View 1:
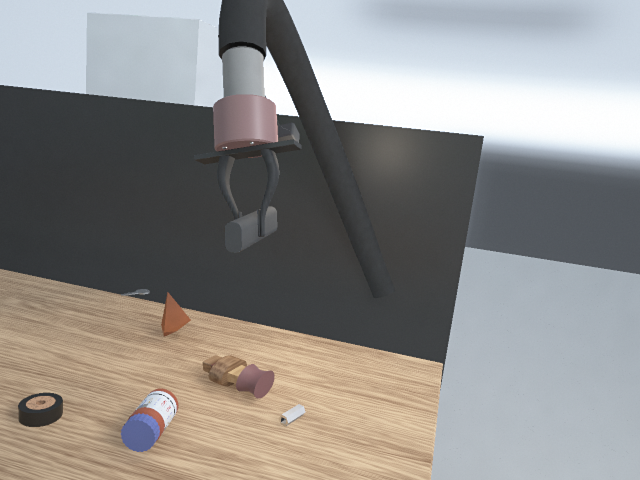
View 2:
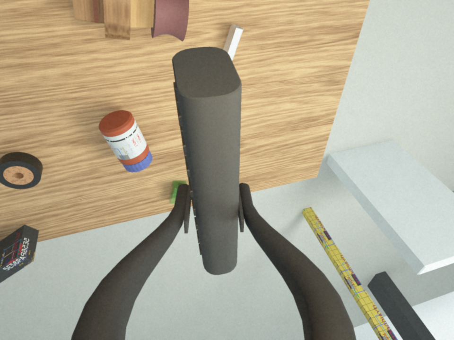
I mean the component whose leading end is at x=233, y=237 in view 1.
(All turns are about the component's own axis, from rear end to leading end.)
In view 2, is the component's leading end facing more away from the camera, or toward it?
away

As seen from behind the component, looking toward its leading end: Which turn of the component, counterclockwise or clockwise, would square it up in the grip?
clockwise

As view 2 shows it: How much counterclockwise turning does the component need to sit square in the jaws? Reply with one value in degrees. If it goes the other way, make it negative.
-9

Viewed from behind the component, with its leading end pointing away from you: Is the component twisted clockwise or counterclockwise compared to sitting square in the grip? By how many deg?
9° counterclockwise
